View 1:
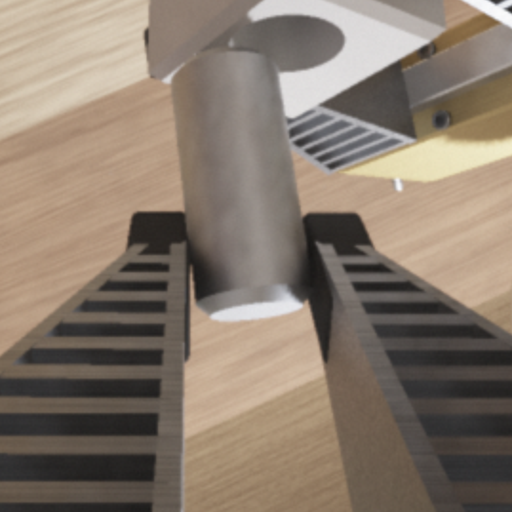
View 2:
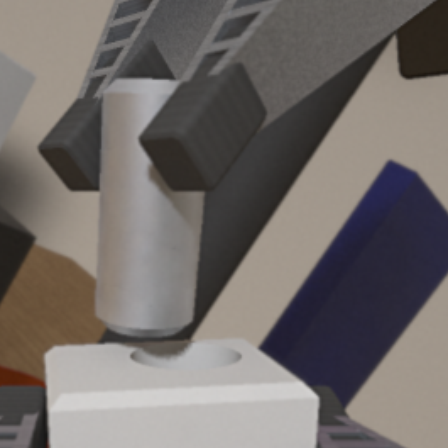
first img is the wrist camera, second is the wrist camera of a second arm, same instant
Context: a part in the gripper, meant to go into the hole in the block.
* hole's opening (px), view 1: (286, 45)
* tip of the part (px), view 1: (222, 67)
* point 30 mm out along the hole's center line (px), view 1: (293, 222)
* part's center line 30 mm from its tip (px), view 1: (247, 246)
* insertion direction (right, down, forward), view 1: [0.00, -0.95, 0.32]
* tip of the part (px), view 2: (143, 325)
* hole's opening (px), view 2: (185, 355)
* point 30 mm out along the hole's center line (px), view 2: (187, 169)
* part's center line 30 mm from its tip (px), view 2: (154, 147)
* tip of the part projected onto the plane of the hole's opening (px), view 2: (143, 345)
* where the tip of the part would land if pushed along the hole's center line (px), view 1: (222, 47)
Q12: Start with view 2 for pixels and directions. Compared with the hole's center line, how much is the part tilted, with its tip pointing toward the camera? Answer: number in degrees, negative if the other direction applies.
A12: -5
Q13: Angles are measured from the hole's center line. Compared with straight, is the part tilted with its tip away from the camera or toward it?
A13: It's tilted with its tip away from the camera.
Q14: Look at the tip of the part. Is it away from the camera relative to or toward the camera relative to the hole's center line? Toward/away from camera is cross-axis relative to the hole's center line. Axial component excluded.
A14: away
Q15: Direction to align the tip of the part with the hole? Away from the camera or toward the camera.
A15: toward
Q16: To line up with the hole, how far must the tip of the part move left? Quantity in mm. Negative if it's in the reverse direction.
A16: -7.3
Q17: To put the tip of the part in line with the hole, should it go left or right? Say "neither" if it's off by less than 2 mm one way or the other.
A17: right
